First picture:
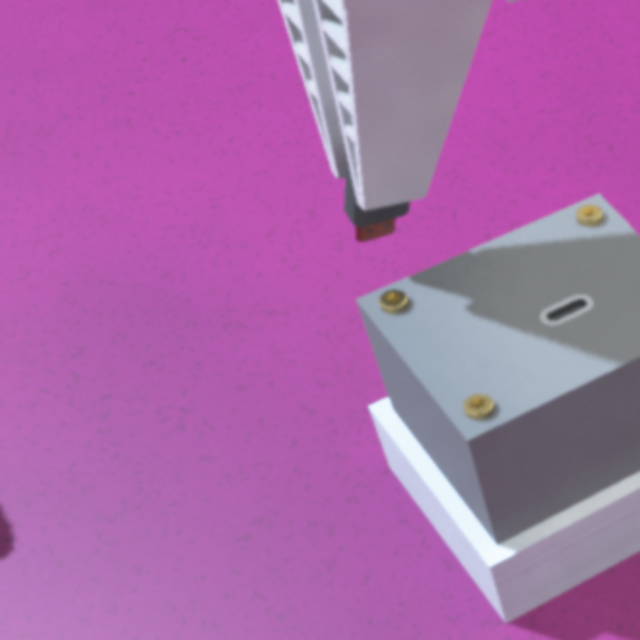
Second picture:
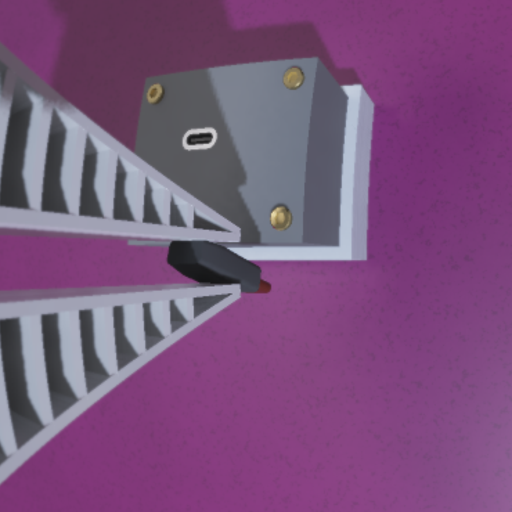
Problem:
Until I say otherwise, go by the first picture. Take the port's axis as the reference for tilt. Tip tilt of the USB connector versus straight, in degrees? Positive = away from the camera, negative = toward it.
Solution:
+13°
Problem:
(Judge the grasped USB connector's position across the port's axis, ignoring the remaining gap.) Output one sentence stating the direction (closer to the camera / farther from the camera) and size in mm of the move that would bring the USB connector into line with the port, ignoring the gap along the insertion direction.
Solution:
Move it 27.3 mm closer to the camera.
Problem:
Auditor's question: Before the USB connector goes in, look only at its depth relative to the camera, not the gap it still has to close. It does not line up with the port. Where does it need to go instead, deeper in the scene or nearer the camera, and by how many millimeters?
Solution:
Nearer the camera, 27.3 mm
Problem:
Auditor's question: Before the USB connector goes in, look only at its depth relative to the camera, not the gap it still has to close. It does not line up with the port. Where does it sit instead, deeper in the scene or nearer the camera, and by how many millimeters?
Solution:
Deeper in the scene, 27.3 mm
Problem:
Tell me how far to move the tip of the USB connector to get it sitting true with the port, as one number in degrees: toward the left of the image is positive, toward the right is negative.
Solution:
-14°
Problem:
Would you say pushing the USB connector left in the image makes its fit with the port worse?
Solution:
Yes
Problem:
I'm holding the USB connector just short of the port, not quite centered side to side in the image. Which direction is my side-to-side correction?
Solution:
Rightward.
